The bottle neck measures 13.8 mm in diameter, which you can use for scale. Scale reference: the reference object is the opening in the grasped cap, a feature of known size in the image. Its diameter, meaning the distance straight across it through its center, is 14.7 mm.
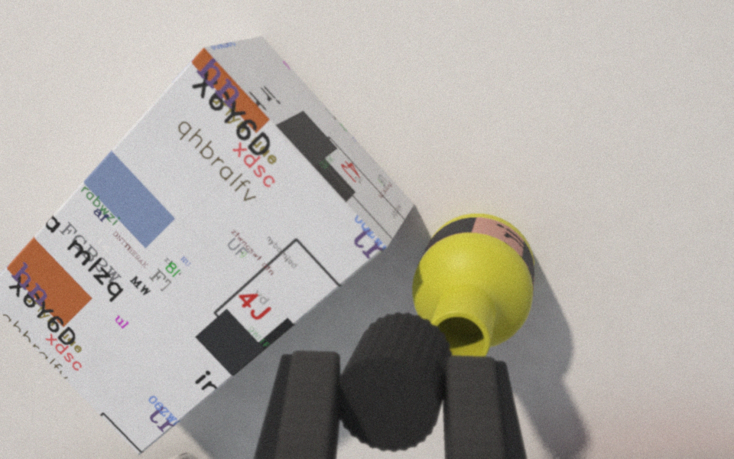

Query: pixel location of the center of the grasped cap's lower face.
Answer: [405, 355]
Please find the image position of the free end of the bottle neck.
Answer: [458, 340]
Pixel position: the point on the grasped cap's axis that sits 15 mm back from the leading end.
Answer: [390, 393]
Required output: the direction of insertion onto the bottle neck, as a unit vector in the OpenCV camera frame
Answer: [0.23, -0.30, 0.93]
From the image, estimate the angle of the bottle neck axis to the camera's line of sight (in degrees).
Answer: 26.6°
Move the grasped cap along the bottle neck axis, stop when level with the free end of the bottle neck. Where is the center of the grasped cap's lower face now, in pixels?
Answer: [420, 318]
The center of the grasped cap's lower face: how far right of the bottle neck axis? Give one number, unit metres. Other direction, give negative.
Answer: -0.0094
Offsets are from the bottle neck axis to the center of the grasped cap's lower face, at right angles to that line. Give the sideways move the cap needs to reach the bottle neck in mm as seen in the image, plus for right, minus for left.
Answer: +9.4 mm
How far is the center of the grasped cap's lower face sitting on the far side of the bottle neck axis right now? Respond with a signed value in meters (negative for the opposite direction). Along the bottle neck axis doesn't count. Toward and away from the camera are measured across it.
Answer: -0.0020
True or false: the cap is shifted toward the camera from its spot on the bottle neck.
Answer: True
